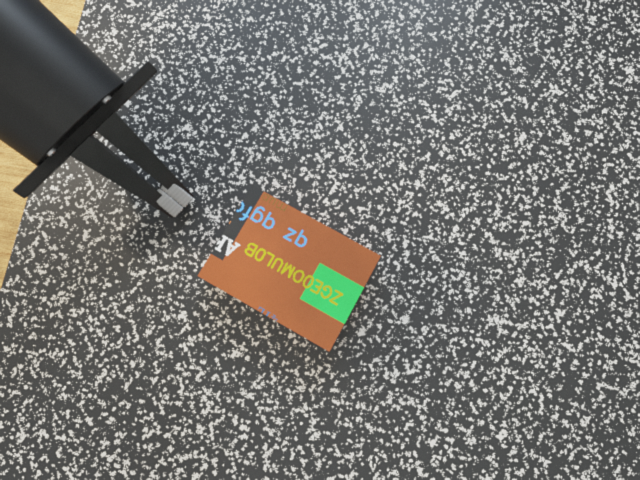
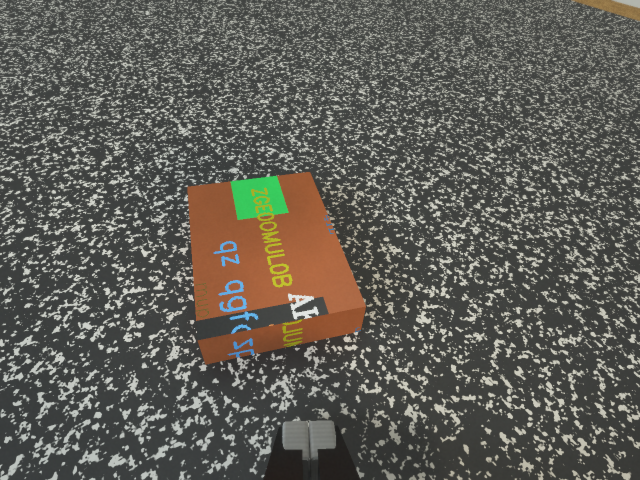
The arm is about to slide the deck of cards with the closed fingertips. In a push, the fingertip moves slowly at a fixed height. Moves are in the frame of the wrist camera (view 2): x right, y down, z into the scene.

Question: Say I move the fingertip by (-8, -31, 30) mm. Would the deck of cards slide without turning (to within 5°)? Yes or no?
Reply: Yes
